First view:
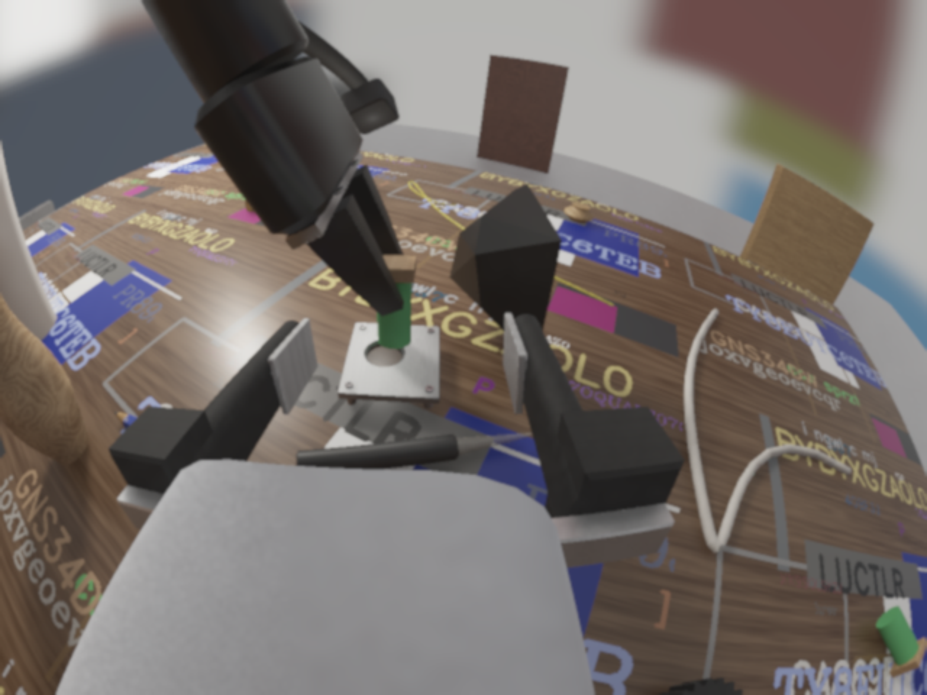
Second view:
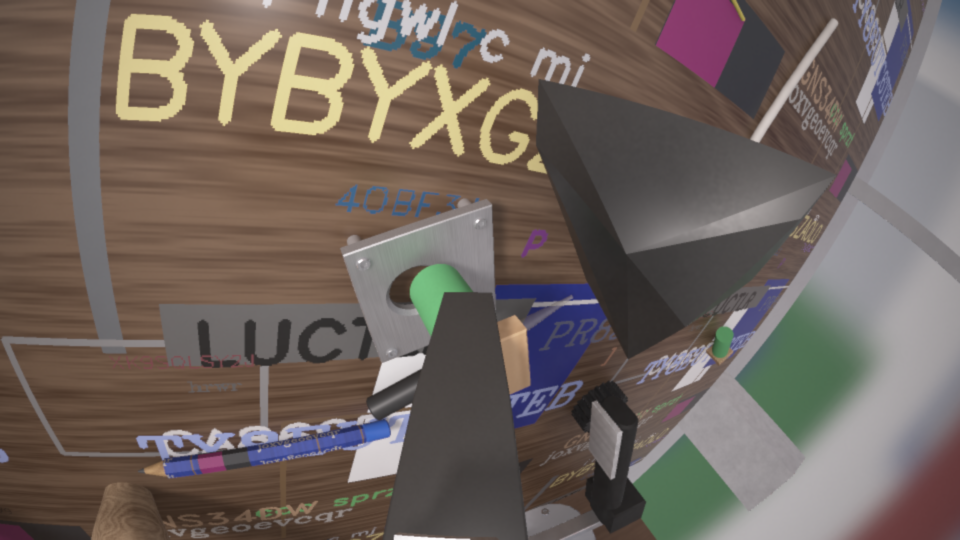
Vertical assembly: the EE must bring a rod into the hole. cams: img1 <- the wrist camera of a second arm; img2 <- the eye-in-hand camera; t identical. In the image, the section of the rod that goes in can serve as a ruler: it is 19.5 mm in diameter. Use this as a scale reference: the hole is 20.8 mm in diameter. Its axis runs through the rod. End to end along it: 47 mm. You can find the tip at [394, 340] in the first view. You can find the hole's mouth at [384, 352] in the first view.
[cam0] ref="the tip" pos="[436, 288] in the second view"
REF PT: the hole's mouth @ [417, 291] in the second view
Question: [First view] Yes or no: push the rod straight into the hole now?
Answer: No. Swing the rod's rear end 10° toward the camera, pivoting on its tip. Move the rod 6.1 mm left and 3.6 mm toward the camera. Then guide it straight in.
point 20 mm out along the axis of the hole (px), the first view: [383, 325]
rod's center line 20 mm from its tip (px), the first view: [394, 308]
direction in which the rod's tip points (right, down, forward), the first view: [-0.07, 0.86, 0.51]
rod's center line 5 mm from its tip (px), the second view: [441, 295]
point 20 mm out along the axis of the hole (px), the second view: [438, 328]
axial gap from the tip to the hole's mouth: 6.0 mm
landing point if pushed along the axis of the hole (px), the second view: [430, 277]
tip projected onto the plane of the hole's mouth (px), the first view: [394, 348]
